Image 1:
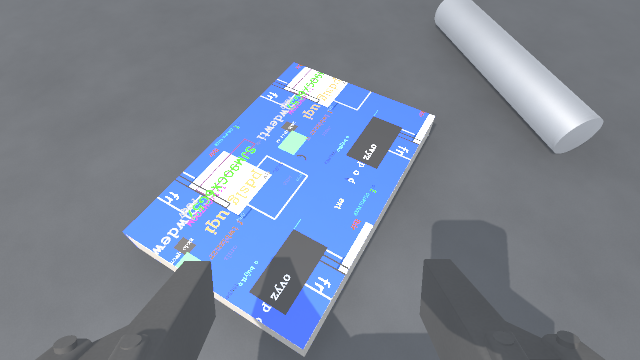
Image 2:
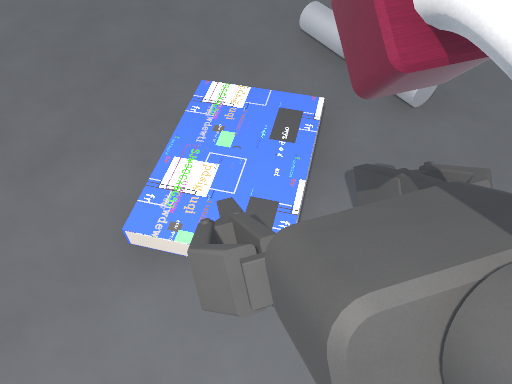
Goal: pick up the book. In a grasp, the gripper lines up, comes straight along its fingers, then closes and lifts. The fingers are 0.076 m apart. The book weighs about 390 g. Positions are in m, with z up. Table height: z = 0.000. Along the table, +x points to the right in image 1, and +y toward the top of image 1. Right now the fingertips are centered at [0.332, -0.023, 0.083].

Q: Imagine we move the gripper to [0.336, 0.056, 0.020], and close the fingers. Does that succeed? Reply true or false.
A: false

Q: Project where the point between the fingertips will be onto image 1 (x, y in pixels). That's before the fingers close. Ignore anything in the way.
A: [324, 198]

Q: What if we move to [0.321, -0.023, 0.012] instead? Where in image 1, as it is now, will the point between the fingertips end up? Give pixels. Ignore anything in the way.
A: [297, 333]

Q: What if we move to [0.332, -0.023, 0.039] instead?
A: [317, 320]

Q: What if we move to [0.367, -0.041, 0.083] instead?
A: [420, 342]

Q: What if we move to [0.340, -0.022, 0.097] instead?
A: [340, 272]

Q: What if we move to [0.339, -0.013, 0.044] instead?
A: [333, 294]

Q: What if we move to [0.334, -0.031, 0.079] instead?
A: [324, 313]

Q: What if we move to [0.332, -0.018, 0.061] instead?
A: [317, 294]

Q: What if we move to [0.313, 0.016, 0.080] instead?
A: [274, 202]
